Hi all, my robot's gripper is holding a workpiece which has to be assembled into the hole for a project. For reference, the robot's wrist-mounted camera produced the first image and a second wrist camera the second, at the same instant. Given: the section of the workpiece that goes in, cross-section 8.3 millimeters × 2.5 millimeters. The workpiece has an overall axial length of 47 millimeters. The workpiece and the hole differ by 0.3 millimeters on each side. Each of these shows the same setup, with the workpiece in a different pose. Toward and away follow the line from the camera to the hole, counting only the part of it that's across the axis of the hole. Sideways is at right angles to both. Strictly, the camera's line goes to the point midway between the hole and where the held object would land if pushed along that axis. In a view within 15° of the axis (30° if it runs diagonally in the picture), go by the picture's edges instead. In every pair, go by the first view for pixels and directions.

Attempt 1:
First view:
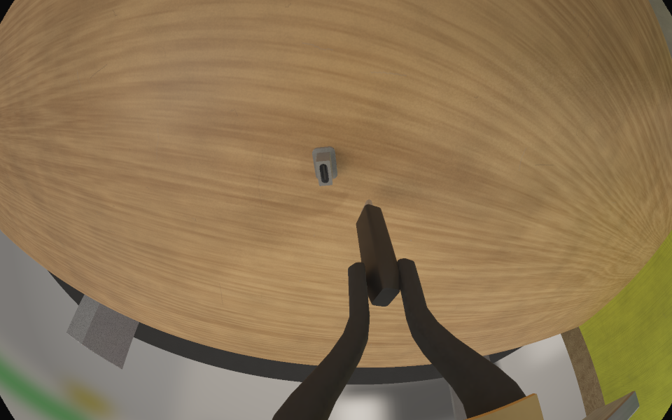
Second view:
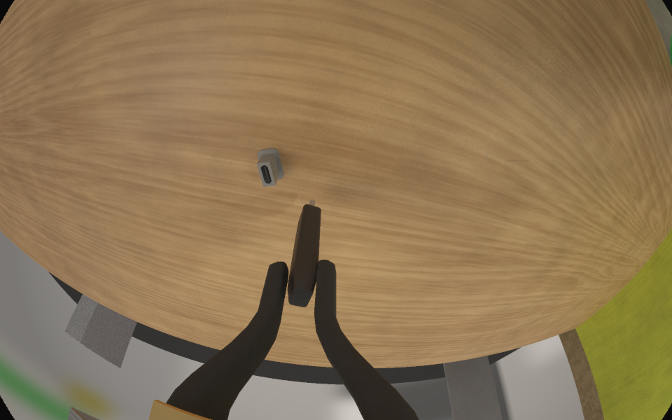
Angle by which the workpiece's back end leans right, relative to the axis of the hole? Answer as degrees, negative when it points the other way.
2
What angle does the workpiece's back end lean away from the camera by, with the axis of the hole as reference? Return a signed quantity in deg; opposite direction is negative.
-5
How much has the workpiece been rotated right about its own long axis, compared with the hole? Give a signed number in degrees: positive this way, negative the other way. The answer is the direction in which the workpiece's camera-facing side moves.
25

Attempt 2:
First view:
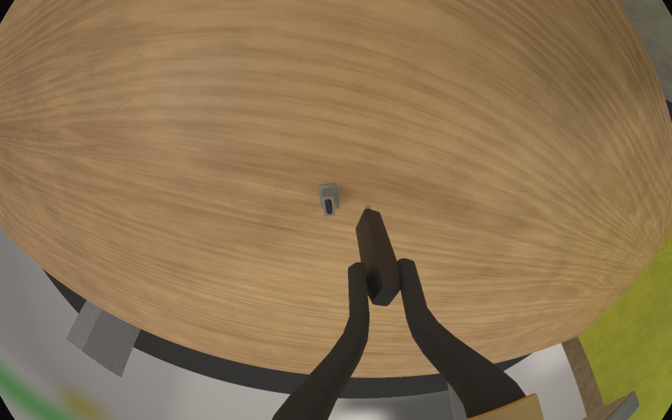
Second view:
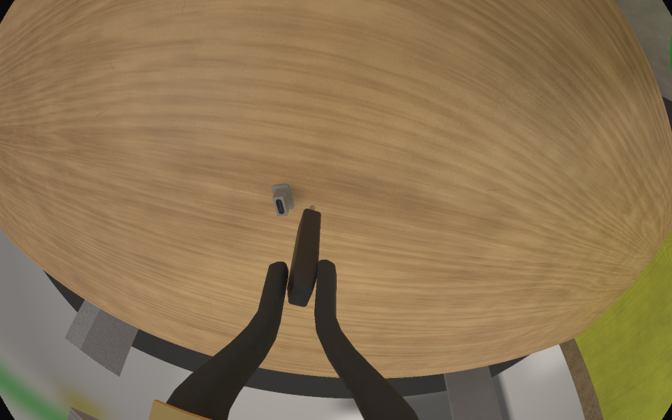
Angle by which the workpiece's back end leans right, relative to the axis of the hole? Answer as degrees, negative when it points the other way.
2
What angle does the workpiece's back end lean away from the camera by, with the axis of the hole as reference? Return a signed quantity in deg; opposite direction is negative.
-6
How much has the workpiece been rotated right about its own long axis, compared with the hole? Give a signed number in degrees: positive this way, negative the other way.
25

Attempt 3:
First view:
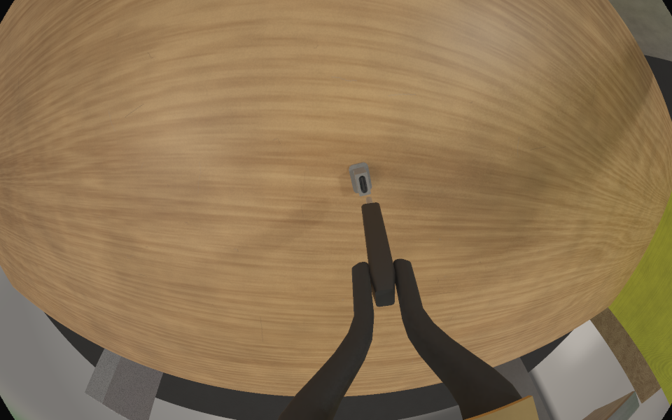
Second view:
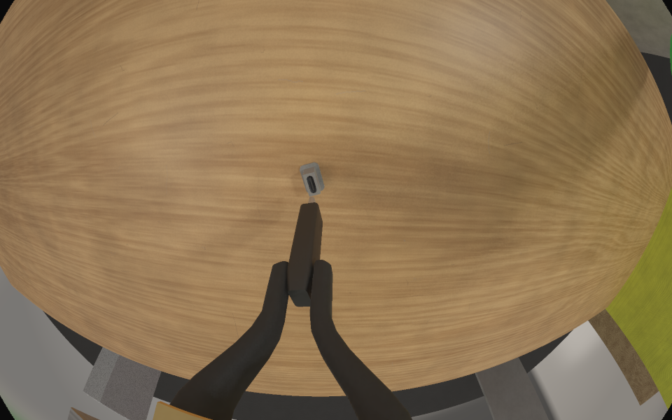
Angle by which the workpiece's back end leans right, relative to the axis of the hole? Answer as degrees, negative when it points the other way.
-6
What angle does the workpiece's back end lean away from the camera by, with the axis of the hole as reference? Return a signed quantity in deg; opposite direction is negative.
5
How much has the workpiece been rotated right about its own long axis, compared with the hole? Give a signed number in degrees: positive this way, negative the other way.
4

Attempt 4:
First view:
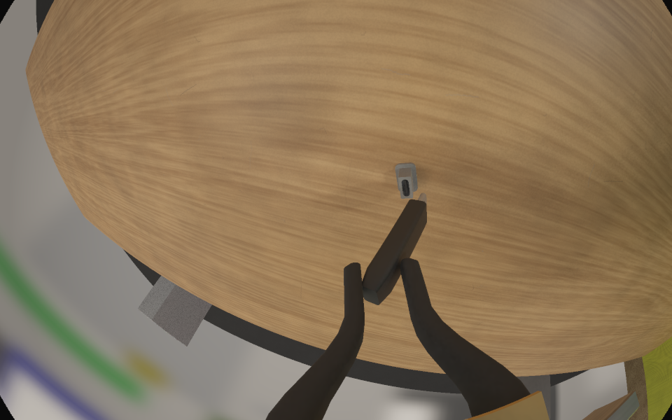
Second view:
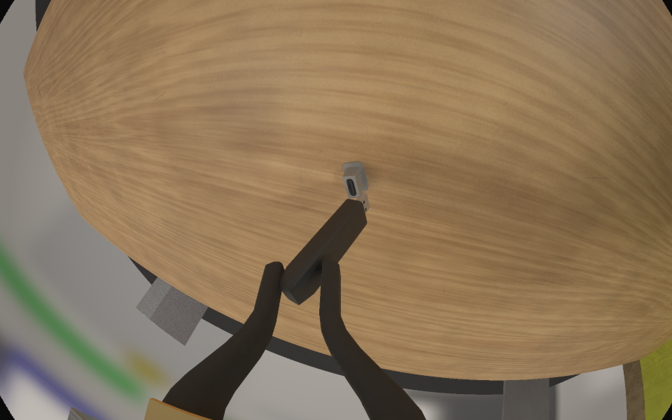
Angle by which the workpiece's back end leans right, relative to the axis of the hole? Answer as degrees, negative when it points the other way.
-18
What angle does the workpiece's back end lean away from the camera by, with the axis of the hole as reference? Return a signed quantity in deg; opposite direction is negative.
3
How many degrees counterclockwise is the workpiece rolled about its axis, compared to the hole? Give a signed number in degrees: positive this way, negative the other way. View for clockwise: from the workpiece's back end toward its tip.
-2

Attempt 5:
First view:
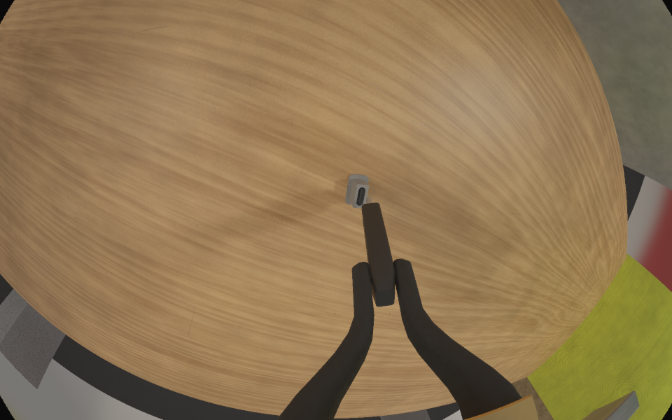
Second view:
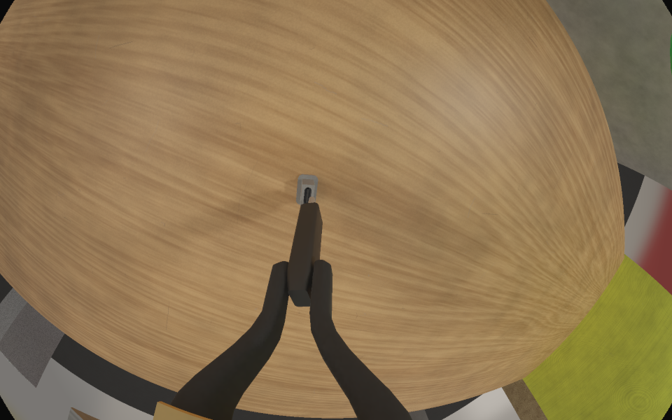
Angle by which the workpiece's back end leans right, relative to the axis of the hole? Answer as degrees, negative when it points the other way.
-9
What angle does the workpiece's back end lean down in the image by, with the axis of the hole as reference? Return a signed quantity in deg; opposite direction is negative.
10
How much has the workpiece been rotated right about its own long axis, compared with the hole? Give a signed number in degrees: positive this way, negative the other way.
-17

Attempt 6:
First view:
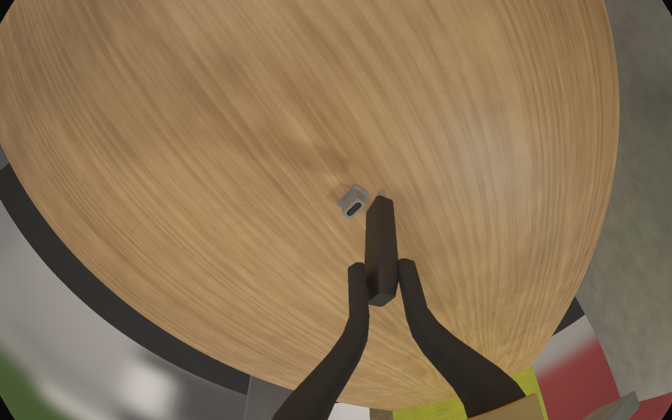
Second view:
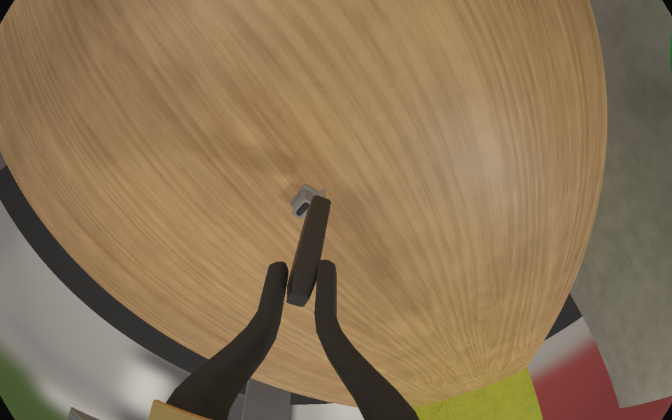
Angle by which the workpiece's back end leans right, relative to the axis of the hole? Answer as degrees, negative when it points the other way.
-7
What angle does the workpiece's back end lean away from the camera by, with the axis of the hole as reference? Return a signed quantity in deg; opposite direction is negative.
6
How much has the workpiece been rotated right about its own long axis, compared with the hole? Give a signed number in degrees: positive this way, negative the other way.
-18
